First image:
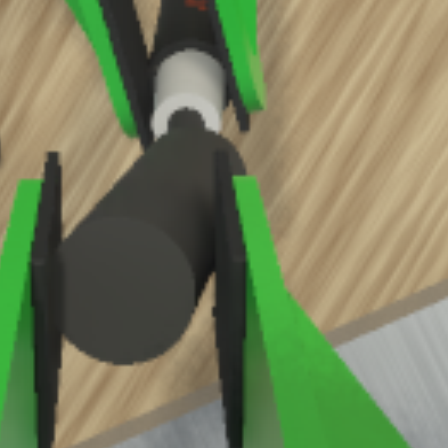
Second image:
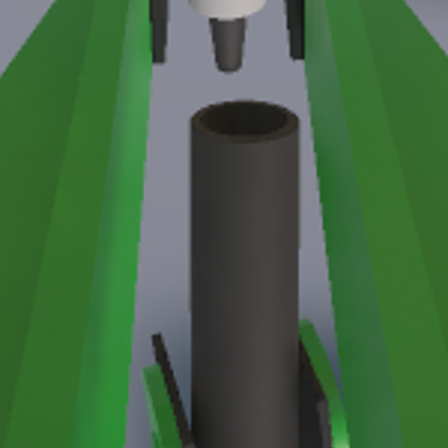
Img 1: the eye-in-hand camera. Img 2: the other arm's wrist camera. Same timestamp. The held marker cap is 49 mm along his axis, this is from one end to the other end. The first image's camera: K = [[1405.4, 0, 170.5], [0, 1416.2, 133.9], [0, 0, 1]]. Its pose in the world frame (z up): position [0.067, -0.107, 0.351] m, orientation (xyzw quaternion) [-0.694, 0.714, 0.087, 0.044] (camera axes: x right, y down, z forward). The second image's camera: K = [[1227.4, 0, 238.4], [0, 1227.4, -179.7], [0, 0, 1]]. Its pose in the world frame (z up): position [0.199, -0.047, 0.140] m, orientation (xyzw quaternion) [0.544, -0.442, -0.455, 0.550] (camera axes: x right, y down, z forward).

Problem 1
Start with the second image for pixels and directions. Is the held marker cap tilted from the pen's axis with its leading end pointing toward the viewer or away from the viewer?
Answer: away
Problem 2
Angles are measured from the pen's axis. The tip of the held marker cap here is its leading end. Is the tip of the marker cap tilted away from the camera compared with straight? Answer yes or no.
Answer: yes
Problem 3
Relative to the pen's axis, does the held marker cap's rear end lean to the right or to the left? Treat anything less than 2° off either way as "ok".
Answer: ok
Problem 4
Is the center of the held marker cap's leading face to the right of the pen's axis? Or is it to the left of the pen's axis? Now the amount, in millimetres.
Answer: right, 1.7 mm
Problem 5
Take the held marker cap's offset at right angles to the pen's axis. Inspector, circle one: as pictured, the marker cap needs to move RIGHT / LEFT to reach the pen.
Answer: Left
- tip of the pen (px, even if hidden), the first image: (182, 155)
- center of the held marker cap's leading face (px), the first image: (192, 180)
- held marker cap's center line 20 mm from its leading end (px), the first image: (168, 217)
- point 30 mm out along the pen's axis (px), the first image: (169, 275)
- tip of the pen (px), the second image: (229, 65)
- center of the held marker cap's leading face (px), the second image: (244, 119)
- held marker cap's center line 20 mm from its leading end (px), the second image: (244, 272)
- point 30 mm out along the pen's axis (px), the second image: (234, 258)
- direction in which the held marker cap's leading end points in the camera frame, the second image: [0.00, -0.99, -0.13]
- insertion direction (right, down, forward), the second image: [-0.02, -0.92, -0.40]
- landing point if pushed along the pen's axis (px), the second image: (243, 65)
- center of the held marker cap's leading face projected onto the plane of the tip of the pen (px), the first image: (195, 152)
